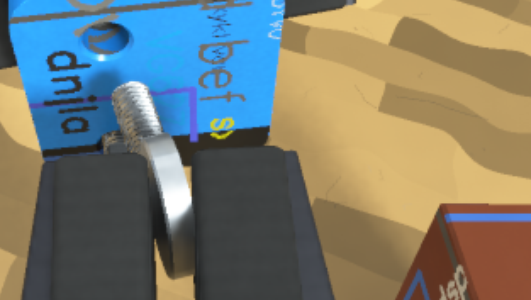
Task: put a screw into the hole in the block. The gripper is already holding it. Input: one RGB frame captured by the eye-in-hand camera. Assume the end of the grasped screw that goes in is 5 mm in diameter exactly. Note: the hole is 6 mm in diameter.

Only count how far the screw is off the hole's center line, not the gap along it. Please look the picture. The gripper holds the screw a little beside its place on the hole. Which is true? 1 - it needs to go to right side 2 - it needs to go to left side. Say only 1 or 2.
2
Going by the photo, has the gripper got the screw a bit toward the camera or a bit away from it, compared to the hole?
A bit away from the camera, 2.4 mm.
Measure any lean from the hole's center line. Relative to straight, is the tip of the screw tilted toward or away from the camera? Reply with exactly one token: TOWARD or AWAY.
AWAY
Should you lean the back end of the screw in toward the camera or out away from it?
away
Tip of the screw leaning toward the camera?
No
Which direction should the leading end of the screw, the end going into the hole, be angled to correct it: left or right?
right
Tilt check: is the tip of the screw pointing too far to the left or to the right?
left
